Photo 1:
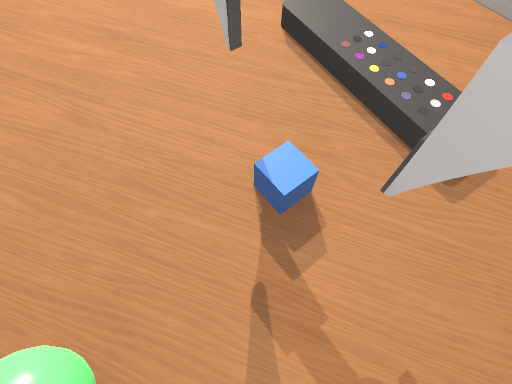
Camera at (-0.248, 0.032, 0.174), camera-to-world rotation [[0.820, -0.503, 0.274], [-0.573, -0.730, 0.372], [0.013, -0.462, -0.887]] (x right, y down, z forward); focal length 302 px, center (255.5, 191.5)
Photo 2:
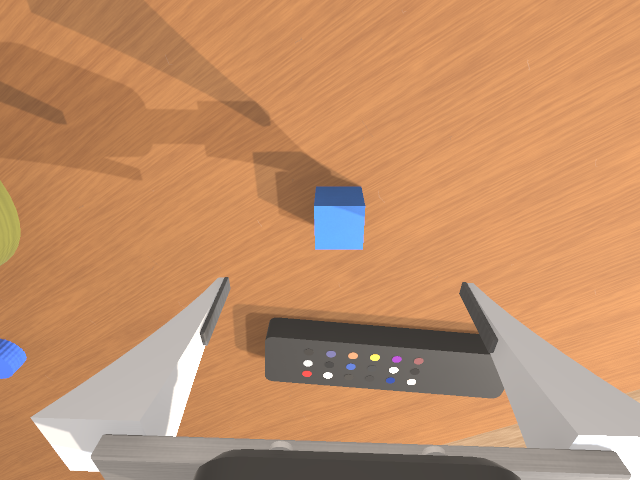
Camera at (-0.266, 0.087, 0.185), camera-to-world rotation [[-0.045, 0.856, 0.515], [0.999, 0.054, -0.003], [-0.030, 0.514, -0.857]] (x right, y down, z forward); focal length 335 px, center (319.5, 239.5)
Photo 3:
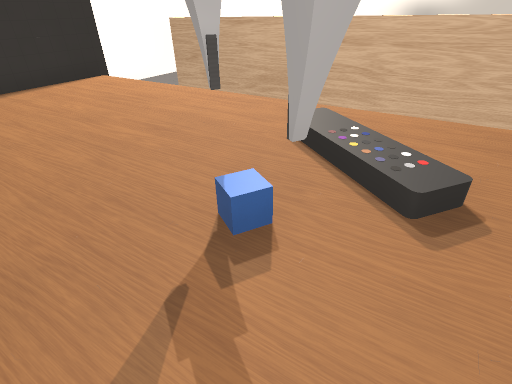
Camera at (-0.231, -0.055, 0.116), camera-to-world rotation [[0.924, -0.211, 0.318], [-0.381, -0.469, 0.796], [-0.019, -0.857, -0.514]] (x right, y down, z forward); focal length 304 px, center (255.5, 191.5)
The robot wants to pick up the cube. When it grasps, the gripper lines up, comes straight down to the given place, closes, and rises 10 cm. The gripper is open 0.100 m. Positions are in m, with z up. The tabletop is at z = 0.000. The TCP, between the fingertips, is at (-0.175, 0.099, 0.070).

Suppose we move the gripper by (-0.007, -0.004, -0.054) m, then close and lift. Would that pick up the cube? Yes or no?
Yes

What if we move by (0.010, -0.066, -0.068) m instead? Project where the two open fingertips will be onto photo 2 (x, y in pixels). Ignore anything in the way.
(155, 222) and (314, 224)

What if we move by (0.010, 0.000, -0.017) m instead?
(240, 276) and (443, 280)

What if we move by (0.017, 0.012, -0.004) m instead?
(260, 307) and (473, 312)
